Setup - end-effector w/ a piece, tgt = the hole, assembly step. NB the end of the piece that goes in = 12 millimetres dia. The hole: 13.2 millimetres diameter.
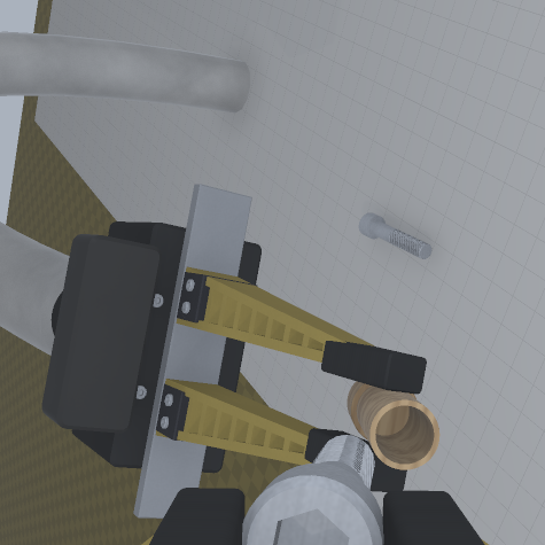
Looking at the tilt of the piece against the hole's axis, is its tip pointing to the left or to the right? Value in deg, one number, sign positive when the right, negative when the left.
7
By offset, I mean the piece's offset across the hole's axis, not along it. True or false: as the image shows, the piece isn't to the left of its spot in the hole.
False
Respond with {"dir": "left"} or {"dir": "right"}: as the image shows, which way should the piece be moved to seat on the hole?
{"dir": "right"}
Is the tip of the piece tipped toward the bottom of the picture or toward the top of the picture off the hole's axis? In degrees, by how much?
down, 1 degree
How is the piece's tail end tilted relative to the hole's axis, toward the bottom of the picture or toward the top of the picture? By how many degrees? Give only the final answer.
up, 1 degree
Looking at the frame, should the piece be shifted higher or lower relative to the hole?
Higher
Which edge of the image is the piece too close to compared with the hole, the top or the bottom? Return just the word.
bottom
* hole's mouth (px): (404,434)
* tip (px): (346,462)
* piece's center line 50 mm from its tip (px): (325,512)
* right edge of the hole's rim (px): (434,434)
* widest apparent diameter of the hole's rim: 59 px
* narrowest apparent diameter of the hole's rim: 58 px
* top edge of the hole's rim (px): (404,405)
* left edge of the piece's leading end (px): (319,461)
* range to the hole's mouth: 19.5 cm
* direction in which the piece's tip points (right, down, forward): [0.13, 0.04, 0.99]
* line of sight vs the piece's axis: 10 degrees
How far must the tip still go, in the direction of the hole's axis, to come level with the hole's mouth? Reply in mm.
Can't tell exactly from nearly end-on: about 0 to 20 mm. A look from the side would help.
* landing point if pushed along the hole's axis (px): (344,452)
